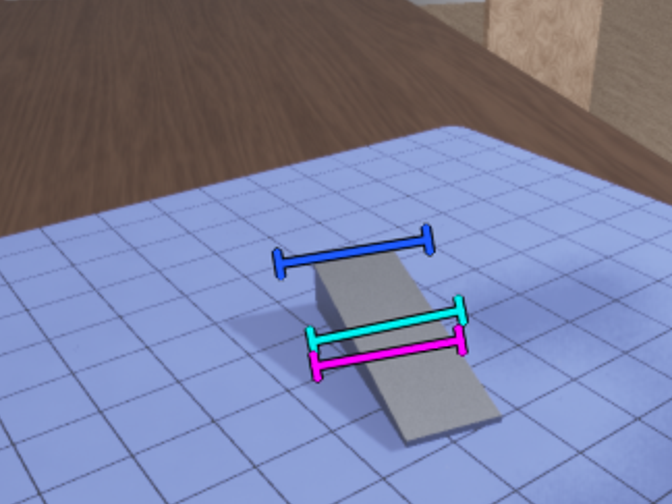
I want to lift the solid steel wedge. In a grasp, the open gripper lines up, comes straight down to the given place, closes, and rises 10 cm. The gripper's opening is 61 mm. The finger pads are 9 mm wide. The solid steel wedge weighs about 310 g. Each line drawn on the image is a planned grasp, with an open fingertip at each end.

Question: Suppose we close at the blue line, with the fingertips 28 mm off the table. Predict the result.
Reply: The fingers miss it, and close on air.
